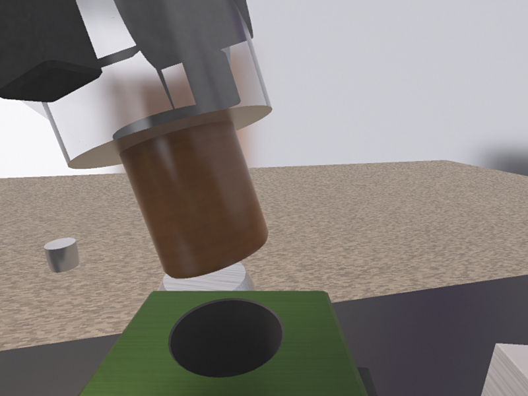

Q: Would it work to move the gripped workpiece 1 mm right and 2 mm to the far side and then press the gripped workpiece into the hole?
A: Not yet. Tilt the gripped workpiece's tail end 17 deg right and 7 deg to the near side, pivoting on its tip. Then make that move, and slide it straight in.

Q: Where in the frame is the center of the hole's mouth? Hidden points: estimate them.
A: (227,330)

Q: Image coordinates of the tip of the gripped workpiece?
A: (219,252)

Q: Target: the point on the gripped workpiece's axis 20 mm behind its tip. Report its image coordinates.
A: (183,150)

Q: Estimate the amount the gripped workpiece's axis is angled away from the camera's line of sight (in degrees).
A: 74 deg

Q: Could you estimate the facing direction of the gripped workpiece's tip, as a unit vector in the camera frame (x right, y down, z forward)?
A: [0.30, 0.94, 0.13]

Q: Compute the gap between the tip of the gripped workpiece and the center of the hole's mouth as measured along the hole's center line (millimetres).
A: 19 mm

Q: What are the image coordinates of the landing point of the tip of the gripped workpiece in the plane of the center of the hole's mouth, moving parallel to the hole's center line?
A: (222,338)
